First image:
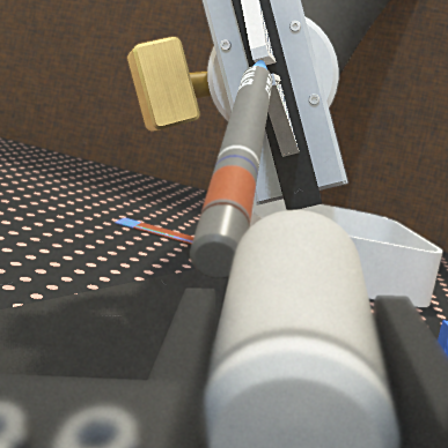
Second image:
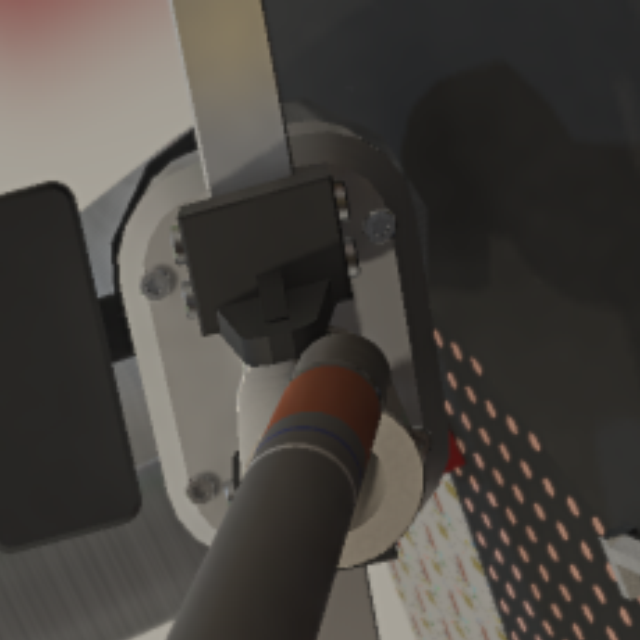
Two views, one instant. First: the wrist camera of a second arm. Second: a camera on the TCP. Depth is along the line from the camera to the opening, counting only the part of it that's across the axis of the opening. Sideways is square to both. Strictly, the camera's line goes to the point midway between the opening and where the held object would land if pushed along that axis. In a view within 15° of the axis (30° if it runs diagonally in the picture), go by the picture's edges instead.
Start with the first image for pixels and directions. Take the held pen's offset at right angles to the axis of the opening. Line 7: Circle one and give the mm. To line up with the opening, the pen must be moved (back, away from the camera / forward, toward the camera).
Forward, toward the camera, 4.7 mm
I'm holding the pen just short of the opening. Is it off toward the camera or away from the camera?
It's off away from the camera.
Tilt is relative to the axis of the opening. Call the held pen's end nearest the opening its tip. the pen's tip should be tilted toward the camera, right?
yes
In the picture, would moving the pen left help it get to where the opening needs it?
No
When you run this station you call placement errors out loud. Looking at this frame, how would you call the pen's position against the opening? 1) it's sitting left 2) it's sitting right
1
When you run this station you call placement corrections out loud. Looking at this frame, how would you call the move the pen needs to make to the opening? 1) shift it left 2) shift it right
2
